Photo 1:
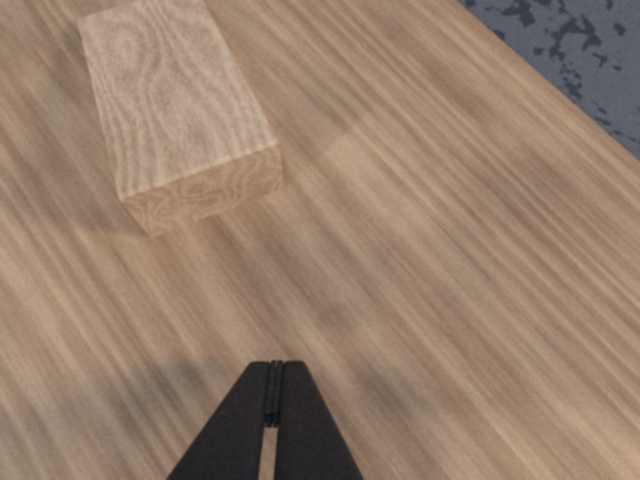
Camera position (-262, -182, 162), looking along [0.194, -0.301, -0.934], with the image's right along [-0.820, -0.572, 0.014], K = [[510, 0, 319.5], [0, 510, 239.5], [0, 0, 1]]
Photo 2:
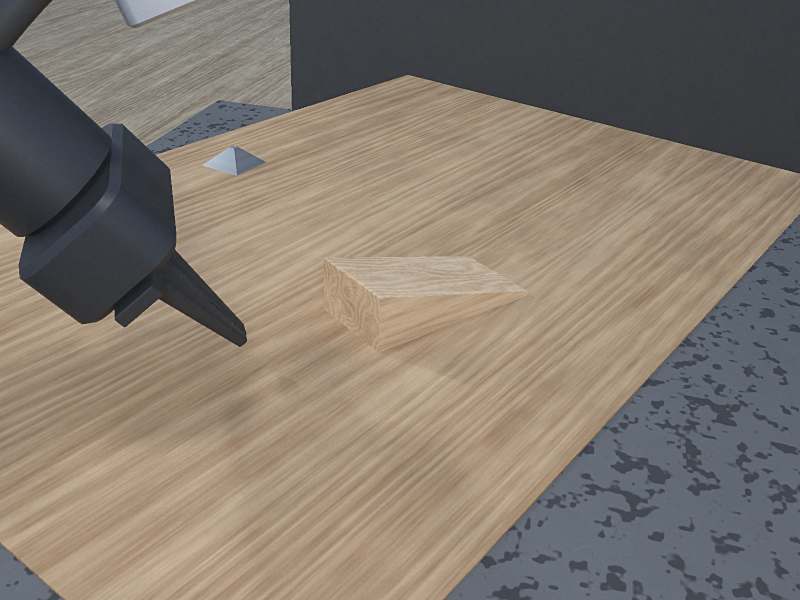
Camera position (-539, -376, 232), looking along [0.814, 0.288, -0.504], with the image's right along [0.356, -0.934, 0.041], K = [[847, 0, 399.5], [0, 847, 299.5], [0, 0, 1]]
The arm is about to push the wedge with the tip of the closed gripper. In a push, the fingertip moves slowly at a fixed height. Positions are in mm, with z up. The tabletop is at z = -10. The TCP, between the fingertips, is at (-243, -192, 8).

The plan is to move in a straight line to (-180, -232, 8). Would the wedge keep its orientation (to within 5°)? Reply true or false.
true
